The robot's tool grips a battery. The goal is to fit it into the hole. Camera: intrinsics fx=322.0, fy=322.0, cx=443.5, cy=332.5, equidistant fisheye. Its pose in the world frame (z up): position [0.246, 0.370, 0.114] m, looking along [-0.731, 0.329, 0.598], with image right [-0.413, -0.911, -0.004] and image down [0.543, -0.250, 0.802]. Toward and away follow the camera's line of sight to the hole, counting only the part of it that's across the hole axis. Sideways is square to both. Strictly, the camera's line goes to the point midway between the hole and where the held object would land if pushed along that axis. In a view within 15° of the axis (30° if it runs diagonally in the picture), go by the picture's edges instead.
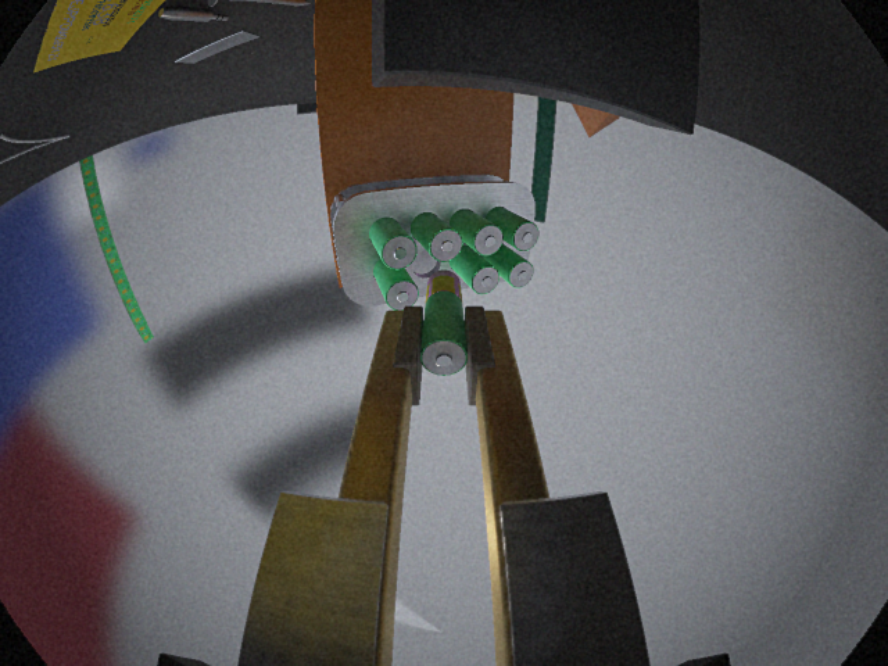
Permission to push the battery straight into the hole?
No. Swing the battery's back end 16° to the right and 14° further from the camera, pivoting on its leading end. Then guide it straight in.
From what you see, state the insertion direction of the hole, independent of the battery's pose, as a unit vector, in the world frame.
[-0.70, 0.72, 0.00]
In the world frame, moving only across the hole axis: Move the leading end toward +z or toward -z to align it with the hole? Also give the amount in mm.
+z, 0.2 mm
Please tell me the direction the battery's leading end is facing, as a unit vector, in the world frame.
[-0.91, 0.41, 0.04]
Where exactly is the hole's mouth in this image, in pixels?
(426, 264)
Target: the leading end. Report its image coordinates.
(444, 284)
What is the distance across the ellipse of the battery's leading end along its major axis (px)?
33 px
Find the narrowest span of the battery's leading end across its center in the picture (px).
30 px
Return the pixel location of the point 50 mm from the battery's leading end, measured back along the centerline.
(444, 358)
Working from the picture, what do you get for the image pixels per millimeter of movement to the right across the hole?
2.1
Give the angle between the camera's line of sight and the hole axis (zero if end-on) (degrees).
30°
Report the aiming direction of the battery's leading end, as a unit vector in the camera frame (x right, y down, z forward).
[0.00, -0.57, 0.82]
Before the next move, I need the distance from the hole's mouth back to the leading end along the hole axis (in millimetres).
23.2 mm
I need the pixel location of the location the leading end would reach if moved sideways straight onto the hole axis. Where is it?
(444, 285)
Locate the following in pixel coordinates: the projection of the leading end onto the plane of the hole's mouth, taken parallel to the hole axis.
(426, 264)
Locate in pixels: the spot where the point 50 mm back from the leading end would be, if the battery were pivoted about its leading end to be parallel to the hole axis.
(502, 356)
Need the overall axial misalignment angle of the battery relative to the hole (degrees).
21°
